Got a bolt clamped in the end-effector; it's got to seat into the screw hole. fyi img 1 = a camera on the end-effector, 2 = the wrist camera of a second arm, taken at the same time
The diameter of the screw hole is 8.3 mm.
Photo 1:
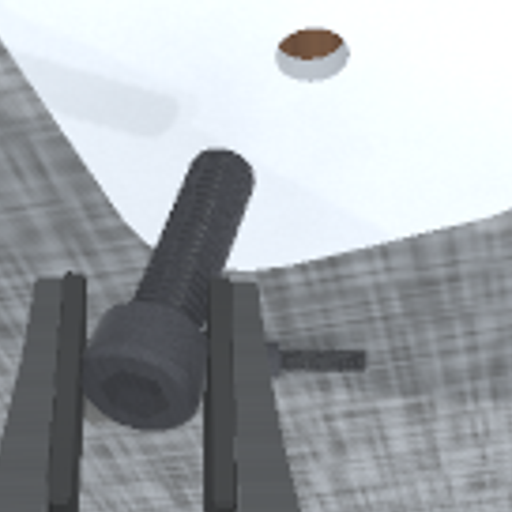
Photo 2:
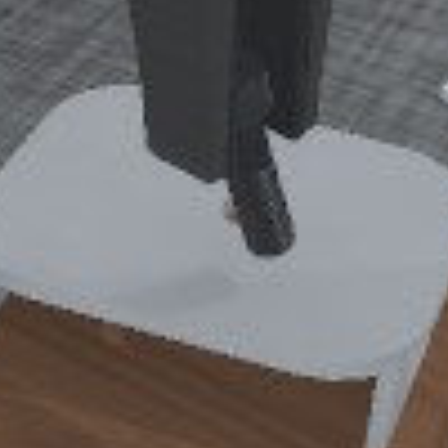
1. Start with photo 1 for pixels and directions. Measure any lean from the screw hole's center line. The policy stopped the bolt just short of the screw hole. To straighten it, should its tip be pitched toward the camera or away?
Its tip should be pitched toward the camera.
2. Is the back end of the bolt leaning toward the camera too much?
Yes
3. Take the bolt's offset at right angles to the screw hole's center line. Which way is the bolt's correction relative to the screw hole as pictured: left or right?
Right
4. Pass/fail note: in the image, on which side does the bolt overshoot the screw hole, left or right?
Left
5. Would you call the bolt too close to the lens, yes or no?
No
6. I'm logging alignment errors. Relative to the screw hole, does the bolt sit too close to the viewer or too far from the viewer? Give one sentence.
It sits too far from the viewer.
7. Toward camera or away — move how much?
12.3 mm toward the camera.
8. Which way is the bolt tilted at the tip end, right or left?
Right
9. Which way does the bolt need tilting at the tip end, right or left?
Left
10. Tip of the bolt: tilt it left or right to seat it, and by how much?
Left by 15°
